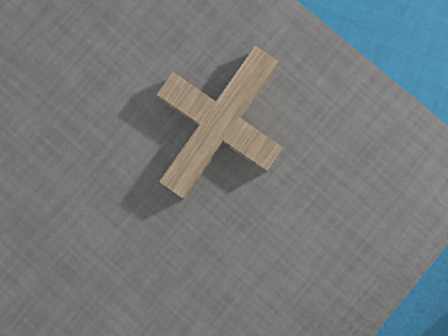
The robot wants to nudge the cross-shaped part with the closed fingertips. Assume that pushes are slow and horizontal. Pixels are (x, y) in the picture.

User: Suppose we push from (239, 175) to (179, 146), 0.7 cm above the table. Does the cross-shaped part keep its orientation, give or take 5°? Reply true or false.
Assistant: false
